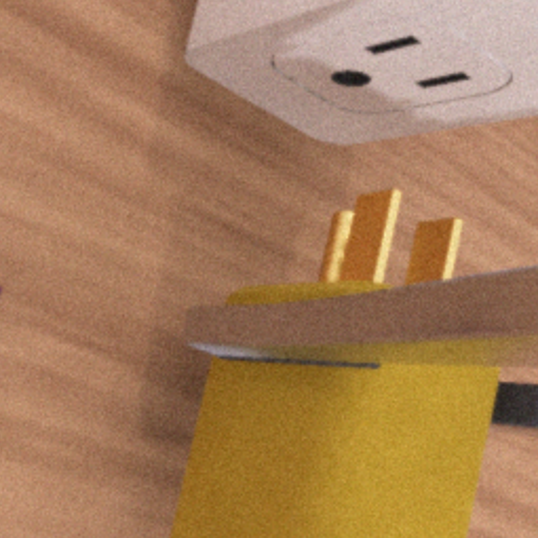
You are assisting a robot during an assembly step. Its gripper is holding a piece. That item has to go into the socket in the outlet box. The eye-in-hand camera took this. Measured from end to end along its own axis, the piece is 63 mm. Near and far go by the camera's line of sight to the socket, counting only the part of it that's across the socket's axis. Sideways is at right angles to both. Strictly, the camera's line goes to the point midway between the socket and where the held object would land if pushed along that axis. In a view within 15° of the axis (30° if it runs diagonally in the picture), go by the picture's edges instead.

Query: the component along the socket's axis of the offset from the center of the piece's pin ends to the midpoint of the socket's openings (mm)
20.8
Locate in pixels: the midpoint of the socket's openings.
[385, 70]
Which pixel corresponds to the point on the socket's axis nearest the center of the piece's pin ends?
[357, 198]
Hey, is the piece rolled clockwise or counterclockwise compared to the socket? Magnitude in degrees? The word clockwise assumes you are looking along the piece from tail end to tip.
7° counterclockwise
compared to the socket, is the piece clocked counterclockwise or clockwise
counterclockwise
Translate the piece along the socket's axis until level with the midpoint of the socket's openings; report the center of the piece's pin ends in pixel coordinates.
[408, 83]
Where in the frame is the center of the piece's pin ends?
[380, 209]
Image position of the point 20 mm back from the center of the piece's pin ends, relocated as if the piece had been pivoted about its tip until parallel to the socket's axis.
[353, 334]
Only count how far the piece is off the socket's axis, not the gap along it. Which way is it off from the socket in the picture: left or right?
Right
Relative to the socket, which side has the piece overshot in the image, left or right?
Right
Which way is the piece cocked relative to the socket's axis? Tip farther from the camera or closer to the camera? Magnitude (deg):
0°
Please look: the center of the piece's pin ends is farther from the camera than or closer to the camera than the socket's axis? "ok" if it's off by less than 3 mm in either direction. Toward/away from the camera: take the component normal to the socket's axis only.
Farther
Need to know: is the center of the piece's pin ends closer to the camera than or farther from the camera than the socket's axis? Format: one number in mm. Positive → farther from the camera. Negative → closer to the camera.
3.9
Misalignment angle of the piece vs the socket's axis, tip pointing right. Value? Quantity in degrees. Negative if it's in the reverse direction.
0
